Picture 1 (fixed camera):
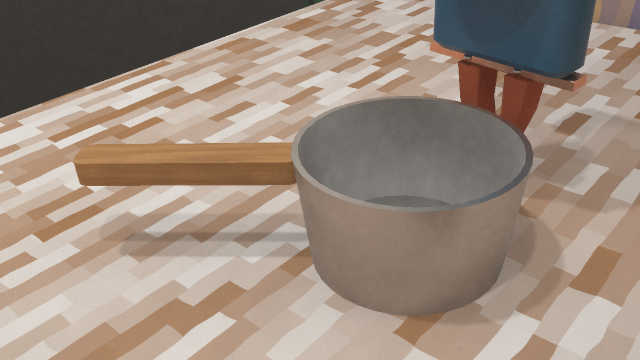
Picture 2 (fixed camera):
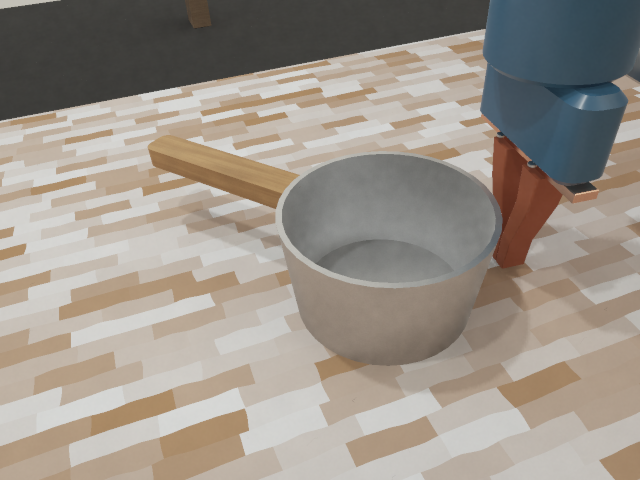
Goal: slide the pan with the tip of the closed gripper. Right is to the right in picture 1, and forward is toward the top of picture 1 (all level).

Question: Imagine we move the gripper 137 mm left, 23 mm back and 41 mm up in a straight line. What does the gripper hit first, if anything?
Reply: The pan
